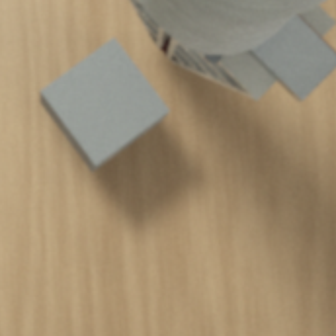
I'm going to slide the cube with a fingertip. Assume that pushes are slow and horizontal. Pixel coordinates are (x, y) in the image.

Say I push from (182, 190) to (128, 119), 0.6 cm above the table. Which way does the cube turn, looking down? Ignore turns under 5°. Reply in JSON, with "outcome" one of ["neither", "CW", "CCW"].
{"outcome": "CCW"}
